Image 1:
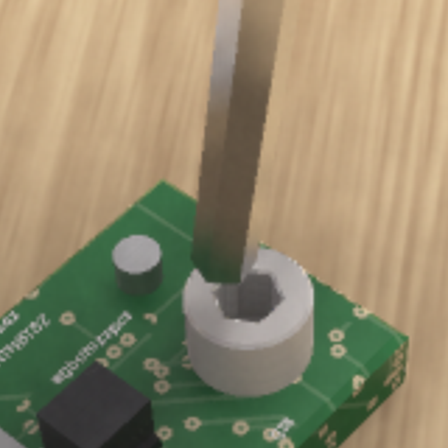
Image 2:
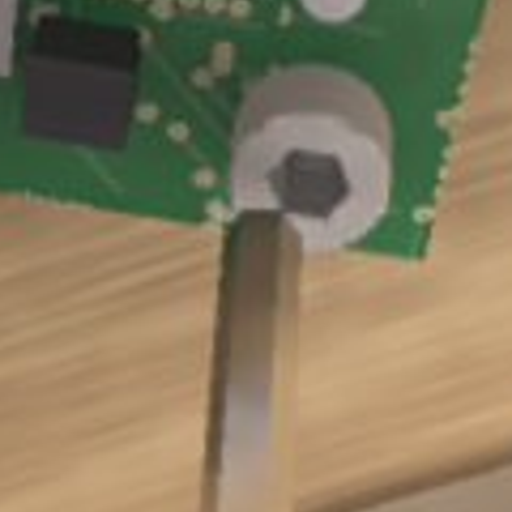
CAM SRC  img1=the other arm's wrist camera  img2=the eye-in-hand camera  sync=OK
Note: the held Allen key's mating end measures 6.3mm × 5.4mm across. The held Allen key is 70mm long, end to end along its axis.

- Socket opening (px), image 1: [248, 294]
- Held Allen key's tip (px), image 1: [223, 262]
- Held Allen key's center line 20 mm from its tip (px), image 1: [242, 124]
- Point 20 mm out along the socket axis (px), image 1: [242, 157]
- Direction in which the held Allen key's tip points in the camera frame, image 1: [-0.05, 0.50, 0.87]
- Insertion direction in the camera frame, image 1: [0.07, 0.55, 0.83]
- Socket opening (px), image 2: [308, 186]
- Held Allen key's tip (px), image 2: [262, 233]
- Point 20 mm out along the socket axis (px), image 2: [299, 328]
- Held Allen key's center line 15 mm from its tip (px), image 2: [254, 367]
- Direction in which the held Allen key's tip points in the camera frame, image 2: [-0.01, -0.70, 0.71]
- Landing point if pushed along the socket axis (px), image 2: [268, 179]
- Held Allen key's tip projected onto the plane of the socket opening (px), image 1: [225, 314]
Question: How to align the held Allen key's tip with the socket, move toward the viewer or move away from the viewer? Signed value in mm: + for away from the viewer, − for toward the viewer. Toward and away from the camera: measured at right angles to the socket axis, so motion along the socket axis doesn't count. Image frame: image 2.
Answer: 0
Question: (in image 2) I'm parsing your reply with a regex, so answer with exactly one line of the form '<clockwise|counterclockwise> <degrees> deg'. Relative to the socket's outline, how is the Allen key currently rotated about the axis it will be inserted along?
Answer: counterclockwise 11 deg
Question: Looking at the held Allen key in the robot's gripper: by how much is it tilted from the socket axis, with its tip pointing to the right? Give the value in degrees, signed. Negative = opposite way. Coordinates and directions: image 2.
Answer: -1
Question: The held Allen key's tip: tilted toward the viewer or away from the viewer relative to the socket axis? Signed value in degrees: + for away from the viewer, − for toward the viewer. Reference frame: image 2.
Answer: -7
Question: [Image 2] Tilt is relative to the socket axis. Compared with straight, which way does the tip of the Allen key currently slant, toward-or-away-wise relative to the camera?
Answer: Toward the camera
